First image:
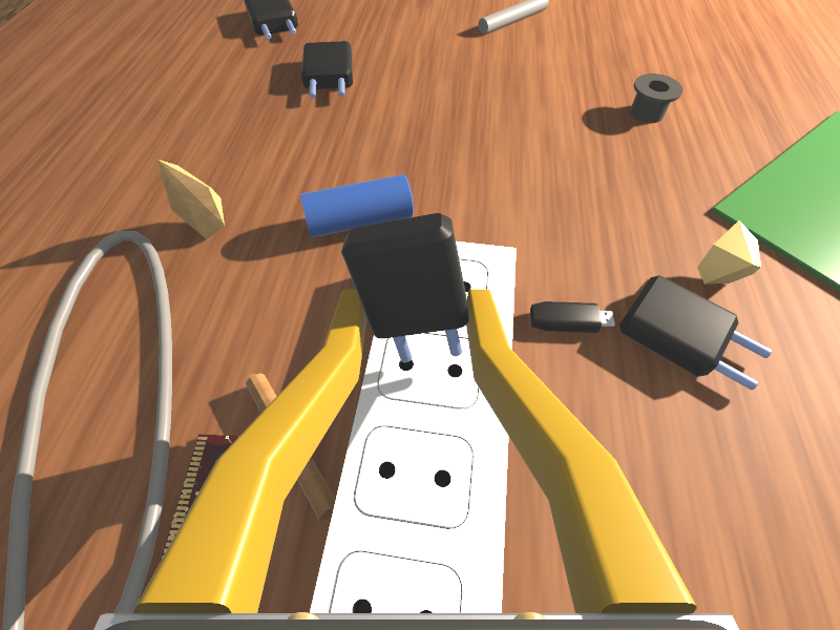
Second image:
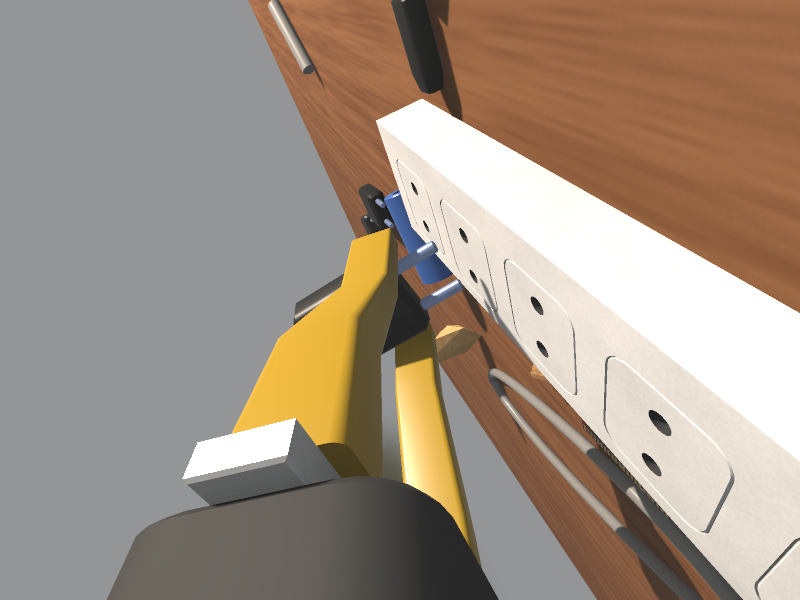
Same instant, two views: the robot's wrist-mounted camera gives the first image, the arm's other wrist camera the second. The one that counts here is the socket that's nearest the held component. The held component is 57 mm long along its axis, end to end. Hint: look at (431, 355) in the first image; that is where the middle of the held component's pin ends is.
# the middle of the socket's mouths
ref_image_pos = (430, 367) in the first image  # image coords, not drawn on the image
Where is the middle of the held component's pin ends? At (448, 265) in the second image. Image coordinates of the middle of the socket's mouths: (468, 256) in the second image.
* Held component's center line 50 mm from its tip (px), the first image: (399, 246)
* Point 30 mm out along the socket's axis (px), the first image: (432, 326)
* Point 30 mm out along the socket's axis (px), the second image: (392, 296)
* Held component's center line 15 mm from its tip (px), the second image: (412, 286)
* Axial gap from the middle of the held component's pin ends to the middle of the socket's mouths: 0.74 cm
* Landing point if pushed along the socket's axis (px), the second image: (467, 255)
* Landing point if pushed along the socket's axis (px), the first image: (430, 365)
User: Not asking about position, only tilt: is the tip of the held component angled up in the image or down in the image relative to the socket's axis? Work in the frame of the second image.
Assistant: Up
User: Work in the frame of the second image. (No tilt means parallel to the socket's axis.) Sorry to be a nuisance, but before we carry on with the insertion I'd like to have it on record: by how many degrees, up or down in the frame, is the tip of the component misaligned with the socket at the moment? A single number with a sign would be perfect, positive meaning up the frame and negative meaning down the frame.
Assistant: +3°
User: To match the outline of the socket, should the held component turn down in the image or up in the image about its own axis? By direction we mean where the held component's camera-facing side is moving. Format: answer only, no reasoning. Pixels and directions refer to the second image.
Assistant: Down
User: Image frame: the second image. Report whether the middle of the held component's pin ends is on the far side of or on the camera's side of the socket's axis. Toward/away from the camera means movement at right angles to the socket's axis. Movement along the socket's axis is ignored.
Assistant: Far side
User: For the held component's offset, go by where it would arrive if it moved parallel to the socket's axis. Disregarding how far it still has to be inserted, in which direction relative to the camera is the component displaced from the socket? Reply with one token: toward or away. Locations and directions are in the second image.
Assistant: away
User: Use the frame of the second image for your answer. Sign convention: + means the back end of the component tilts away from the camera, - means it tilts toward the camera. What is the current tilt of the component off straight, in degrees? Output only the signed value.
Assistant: +19
